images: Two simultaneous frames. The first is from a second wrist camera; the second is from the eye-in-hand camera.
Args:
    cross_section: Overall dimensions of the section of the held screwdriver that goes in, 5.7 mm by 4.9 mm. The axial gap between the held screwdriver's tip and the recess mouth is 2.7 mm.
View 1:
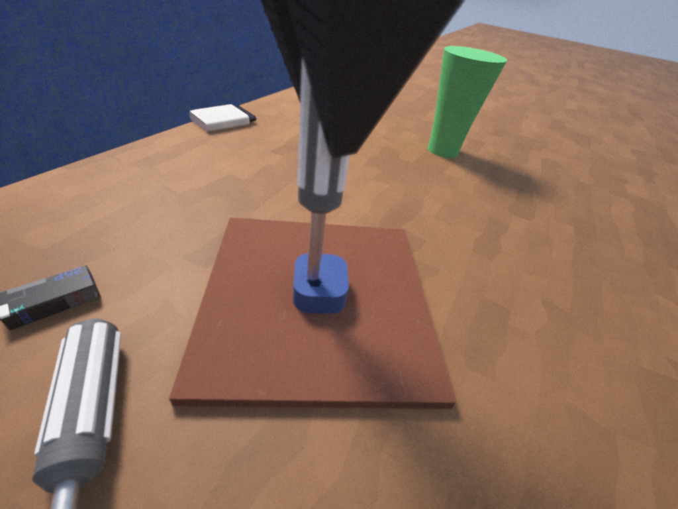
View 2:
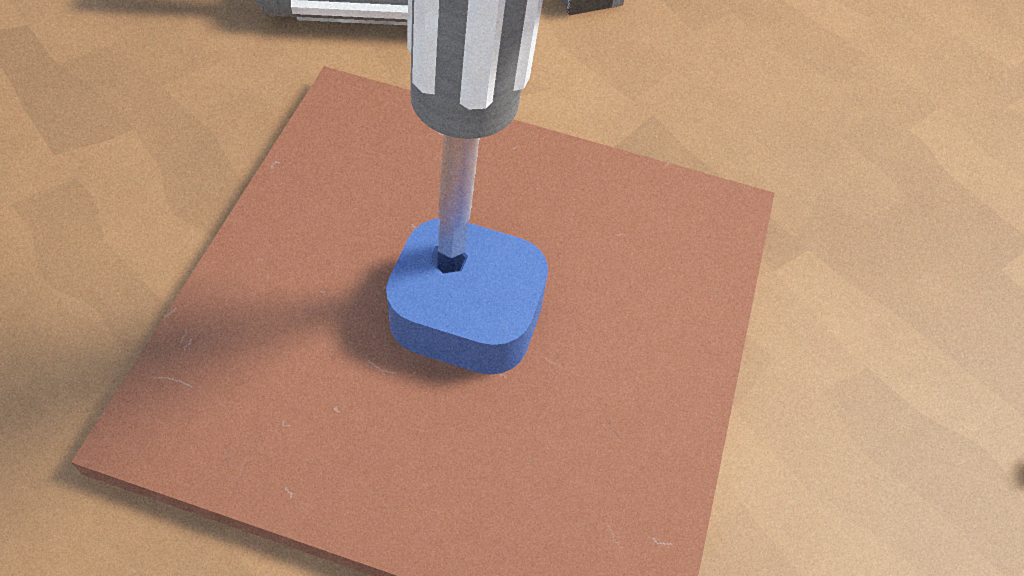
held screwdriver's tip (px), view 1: [313, 276]
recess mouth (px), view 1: [314, 281]
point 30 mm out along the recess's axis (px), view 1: [320, 227]
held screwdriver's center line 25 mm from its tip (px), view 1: [317, 230]
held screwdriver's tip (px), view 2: [451, 246]
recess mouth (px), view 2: [448, 258]
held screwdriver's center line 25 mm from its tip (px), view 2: [459, 157]
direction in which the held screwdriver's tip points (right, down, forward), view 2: [-0.11, 0.53, 0.84]
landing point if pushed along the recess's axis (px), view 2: [451, 254]
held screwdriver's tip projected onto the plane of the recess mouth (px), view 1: [312, 281]
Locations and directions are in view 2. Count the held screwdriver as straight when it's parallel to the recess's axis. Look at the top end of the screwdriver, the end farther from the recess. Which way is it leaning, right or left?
Right
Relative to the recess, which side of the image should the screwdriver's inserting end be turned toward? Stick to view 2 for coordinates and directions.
Right
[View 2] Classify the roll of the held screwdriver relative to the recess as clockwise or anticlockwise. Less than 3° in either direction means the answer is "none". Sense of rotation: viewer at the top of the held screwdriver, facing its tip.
anticlockwise
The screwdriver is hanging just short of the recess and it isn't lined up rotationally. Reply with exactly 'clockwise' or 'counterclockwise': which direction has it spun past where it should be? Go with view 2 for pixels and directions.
counterclockwise
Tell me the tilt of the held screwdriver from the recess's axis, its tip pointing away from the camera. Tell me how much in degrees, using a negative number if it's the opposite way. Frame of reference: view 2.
1
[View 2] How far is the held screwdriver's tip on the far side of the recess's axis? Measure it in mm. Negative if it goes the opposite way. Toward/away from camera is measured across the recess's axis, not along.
0.9
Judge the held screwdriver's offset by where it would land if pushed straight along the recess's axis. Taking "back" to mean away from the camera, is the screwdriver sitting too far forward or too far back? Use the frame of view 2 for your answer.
too far back
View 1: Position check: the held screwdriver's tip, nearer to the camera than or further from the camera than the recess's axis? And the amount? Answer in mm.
0.1 mm further
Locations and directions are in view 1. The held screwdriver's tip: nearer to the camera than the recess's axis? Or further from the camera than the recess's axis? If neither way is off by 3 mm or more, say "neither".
neither
